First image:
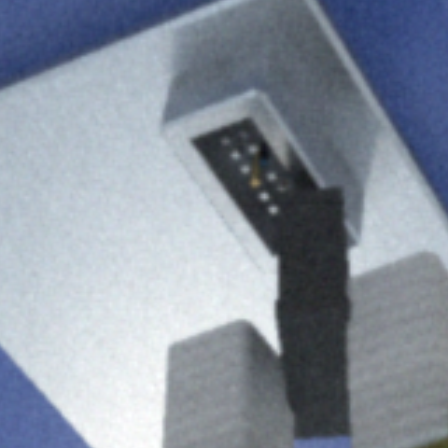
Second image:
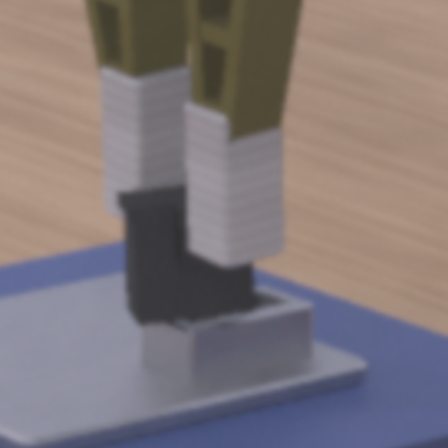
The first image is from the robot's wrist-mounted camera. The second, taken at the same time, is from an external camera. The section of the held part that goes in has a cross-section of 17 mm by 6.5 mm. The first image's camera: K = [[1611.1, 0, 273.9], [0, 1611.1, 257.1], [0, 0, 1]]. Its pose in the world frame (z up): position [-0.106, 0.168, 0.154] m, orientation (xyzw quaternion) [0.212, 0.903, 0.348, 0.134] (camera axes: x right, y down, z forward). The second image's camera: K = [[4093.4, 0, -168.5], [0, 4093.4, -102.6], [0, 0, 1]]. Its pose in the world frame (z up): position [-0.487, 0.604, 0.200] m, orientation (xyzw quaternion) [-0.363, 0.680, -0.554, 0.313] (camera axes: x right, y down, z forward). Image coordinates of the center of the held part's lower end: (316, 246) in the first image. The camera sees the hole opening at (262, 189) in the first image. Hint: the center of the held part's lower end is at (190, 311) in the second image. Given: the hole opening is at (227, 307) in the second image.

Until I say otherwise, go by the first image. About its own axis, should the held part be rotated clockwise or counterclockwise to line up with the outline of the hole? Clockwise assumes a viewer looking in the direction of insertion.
Counterclockwise

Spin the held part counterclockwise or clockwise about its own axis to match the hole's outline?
Counterclockwise

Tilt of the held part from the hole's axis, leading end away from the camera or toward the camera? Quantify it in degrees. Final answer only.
Toward, 1°
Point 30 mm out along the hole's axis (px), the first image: (227, 412)
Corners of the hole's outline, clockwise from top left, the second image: (162, 312), (260, 290), (291, 302), (193, 323)
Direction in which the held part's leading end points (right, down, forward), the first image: [0.00, -0.71, 0.70]

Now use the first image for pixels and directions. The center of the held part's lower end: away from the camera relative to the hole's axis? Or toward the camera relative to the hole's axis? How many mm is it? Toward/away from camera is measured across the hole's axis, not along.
Away, 5.6 mm

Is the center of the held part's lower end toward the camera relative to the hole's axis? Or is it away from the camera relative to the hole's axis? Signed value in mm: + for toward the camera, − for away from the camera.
-5.6

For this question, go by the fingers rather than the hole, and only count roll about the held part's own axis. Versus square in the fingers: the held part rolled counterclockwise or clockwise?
Clockwise
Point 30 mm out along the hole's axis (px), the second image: (226, 102)
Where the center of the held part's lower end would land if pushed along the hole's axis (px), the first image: (317, 237)
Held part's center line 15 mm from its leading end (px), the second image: (187, 212)
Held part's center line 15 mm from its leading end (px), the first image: (319, 355)

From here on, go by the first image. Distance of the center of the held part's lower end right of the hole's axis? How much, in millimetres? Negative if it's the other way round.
6.3

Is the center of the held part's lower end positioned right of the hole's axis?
Yes
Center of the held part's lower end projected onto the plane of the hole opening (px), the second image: (190, 320)
